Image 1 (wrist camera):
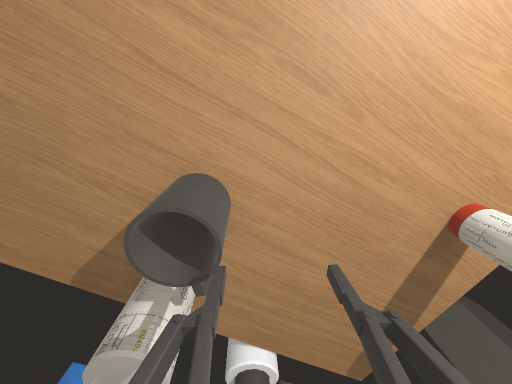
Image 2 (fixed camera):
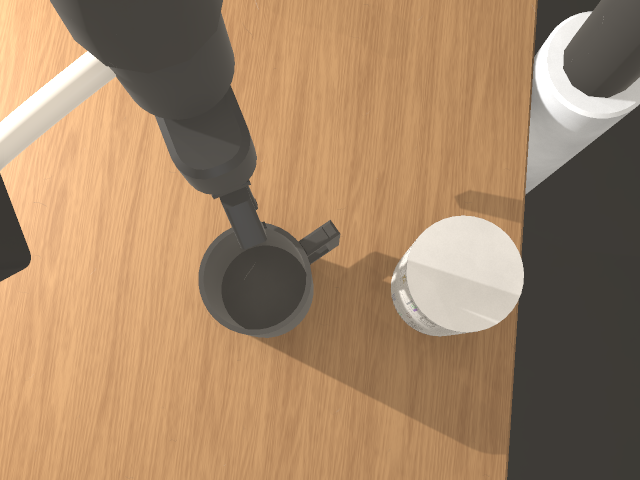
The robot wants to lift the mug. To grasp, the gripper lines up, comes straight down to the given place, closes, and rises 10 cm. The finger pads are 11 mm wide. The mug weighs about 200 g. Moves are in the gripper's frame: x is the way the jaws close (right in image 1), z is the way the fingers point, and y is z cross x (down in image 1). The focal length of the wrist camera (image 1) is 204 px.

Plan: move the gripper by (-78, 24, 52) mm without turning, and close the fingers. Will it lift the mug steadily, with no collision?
Yes

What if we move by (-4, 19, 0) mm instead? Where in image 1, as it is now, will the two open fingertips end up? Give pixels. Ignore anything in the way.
(221, 289) and (318, 288)

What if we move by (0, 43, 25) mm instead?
(230, 288) and (311, 287)
